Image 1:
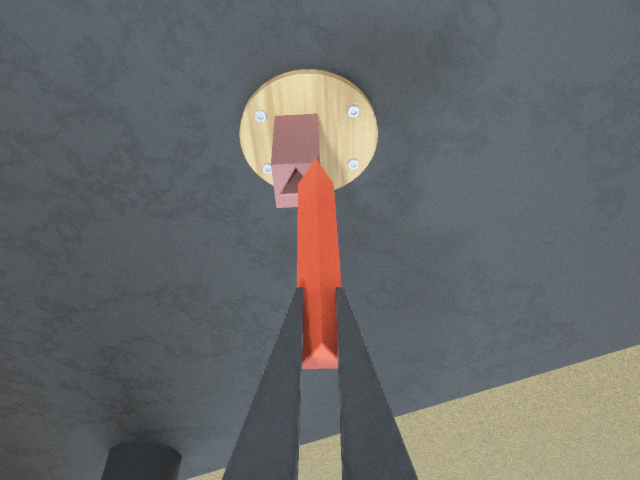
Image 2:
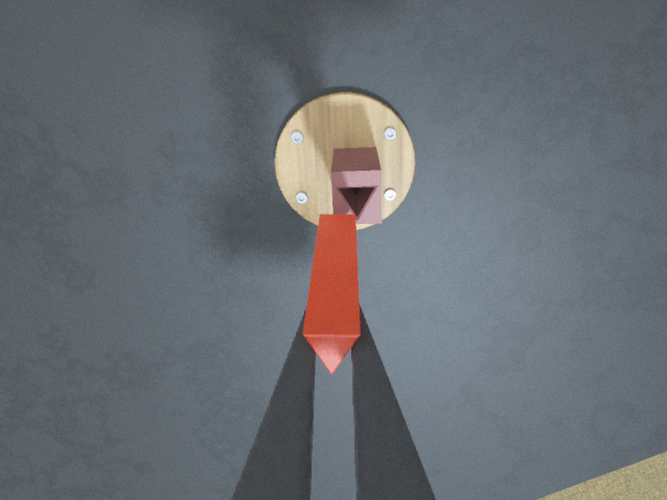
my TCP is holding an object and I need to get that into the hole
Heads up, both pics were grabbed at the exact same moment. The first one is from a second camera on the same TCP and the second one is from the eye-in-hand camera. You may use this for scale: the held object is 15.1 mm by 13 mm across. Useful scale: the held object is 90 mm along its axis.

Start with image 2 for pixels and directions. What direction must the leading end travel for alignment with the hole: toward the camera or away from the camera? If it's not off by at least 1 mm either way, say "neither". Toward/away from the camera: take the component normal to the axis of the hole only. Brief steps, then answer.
Image 2: leading end at [337, 223], hole at [356, 198]
Image 1: leading end at [315, 174], hole at [297, 186]
Let g be the gap along the axis, d the offset away from image 2's camera, and s the offset to the right in image 2
s ≈ -8.1 mm
In image 2 it looks 10.2 mm out along the axis: 0.32 g + 0.95 d + 0.05 s = 10.2
In image 1 it looks -4.9 mm out along the axis: 0.6 g - 0.8 d + 0.04 s = -4.9
Solving: g = 5.0 mm, d = 9.5 mm
So: Toward
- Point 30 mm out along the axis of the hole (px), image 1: [296, 232]
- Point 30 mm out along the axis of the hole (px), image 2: [358, 224]
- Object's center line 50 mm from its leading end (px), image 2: [334, 278]
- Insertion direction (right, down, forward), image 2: [0.03, -0.41, 0.91]
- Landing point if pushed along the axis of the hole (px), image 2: [337, 219]
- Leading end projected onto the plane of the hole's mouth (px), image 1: [315, 167]
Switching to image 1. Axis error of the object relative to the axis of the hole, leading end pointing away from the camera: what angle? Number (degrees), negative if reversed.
0
